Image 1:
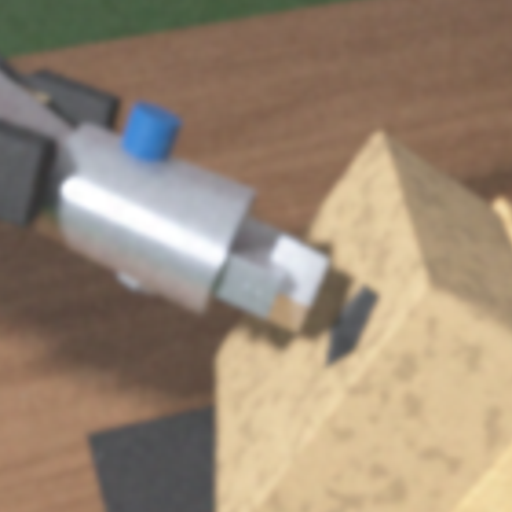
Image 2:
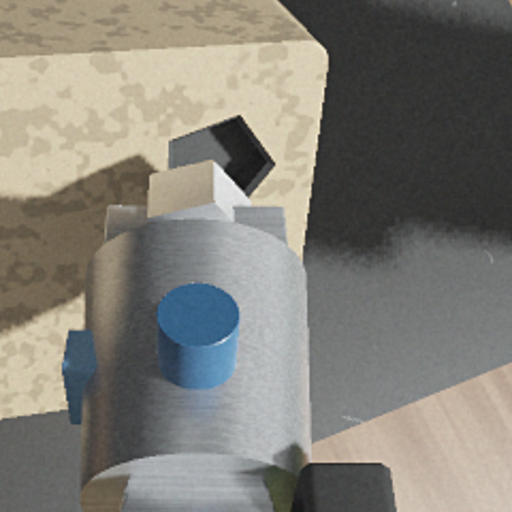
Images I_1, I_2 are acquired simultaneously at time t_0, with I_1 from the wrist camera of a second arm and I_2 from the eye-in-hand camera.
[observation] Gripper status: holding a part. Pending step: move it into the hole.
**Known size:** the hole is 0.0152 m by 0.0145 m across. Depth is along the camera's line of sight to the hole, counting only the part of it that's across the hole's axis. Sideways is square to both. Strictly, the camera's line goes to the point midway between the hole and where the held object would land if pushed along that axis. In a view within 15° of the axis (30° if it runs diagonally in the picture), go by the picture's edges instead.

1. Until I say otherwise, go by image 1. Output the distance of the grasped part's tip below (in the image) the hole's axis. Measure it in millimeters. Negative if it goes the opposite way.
-1.9

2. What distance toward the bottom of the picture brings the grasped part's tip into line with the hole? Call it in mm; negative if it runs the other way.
1.9

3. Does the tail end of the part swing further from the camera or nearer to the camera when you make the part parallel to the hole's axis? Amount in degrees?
Nearer, 17°

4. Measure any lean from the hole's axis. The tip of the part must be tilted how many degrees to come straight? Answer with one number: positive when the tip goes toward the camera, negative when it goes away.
-17°

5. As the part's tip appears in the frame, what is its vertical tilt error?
Tip tilted up

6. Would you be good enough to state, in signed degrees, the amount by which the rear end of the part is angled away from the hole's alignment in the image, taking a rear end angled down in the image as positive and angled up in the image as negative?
+6°

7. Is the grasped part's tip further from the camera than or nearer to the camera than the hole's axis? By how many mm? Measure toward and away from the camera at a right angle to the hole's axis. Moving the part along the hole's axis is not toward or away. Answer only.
Further, 4.7 mm

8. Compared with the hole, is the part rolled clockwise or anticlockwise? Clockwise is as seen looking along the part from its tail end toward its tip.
Anticlockwise

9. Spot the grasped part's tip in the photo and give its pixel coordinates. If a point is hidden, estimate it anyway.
[314, 292]

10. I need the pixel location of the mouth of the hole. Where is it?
[350, 325]

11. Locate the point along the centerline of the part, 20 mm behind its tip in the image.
[206, 242]

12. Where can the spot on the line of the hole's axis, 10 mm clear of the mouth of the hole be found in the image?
[301, 297]

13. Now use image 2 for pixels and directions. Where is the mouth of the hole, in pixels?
[217, 169]

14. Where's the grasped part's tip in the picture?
[195, 197]

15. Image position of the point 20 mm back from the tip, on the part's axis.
[195, 309]

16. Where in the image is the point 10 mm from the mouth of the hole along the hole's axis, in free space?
[236, 205]

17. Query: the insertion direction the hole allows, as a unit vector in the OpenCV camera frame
[-0.25, -0.54, 0.80]

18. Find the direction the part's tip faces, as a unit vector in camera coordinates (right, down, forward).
[0.00, -0.71, 0.70]

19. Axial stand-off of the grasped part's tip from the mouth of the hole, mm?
6.9 mm

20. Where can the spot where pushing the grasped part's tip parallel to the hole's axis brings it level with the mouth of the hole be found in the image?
[183, 172]

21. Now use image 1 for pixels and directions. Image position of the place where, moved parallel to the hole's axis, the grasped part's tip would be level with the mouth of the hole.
[347, 311]

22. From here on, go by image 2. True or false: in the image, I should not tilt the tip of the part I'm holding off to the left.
False

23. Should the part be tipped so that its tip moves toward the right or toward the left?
Its tip should move toward the left.
